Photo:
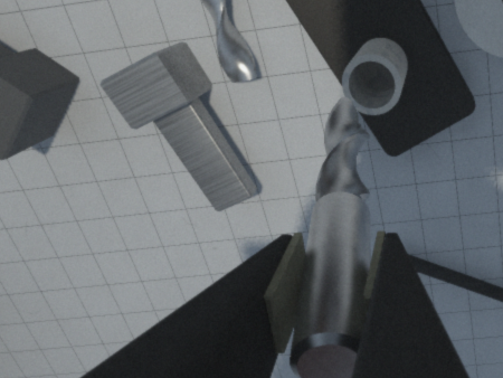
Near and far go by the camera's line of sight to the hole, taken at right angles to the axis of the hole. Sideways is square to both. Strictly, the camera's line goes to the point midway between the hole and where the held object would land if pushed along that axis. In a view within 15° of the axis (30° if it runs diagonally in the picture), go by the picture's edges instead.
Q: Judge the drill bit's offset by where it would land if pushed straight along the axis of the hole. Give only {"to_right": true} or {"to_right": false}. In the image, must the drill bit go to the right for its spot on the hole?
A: {"to_right": true}
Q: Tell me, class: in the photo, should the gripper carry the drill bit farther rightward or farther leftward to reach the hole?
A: It should carry it farther rightward.
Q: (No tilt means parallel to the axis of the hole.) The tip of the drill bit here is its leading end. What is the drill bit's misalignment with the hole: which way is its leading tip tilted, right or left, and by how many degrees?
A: Left, 9 degrees
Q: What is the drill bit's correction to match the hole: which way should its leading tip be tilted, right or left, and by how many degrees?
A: Right, 9 degrees
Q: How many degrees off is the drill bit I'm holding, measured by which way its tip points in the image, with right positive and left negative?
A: -9°
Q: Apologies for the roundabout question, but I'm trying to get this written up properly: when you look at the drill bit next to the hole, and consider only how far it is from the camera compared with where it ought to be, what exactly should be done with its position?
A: Move it closer to the camera
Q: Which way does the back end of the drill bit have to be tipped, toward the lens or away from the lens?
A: Toward the lens
